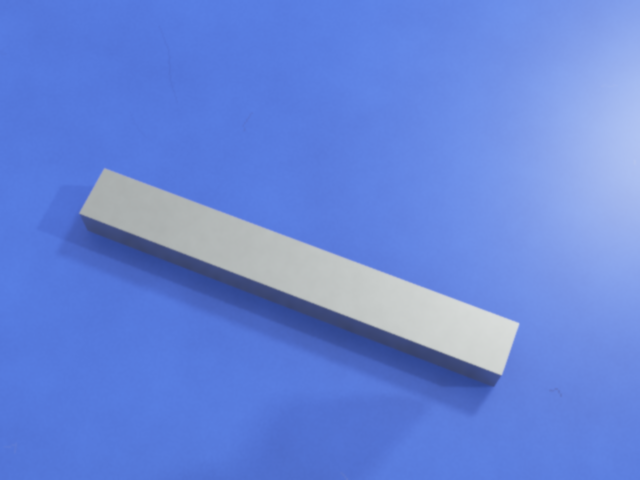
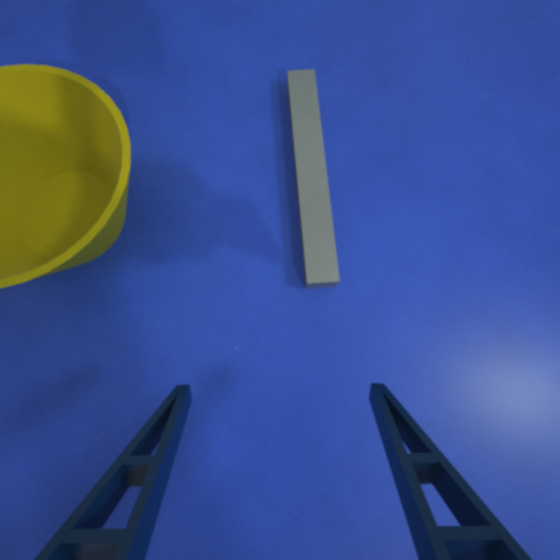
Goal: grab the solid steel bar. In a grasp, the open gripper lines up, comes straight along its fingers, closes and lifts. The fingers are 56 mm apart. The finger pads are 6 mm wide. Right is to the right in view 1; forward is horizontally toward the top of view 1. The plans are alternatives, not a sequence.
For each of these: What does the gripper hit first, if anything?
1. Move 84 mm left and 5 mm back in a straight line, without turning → Nothing
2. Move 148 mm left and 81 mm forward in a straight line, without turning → Nothing
